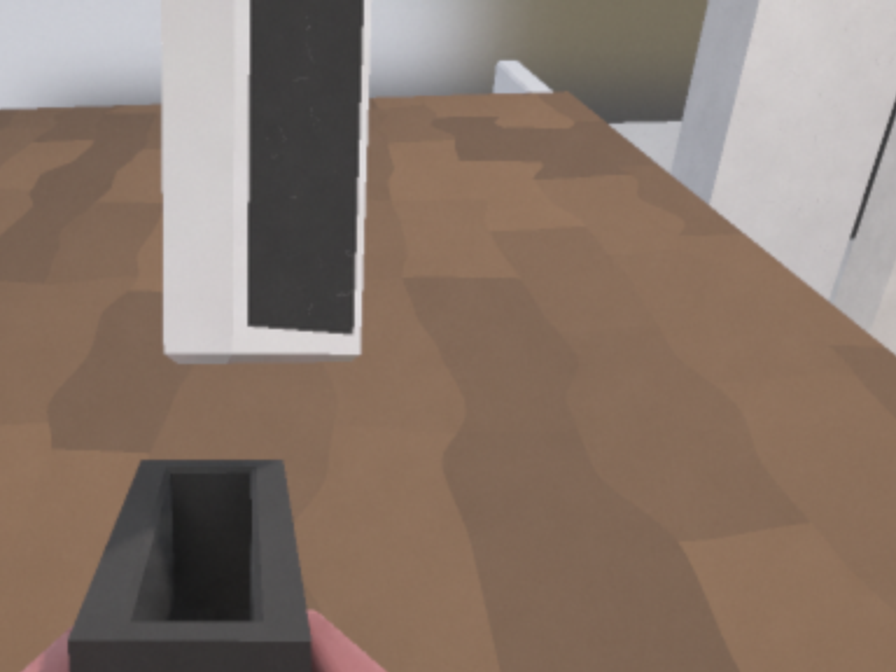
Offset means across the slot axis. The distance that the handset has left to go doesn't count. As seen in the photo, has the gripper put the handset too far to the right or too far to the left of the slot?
It has put it too far to the right.

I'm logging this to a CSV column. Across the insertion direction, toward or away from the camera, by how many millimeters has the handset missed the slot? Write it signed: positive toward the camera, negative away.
-23.7

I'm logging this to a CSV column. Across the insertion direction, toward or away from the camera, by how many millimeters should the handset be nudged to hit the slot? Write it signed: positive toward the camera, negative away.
23.7

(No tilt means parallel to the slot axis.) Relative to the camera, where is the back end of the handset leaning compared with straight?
Away from the camera

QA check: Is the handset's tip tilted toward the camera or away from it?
The tip is tilted 8° toward the camera.

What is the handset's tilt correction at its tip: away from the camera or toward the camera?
The tip needs 8° away from the camera.
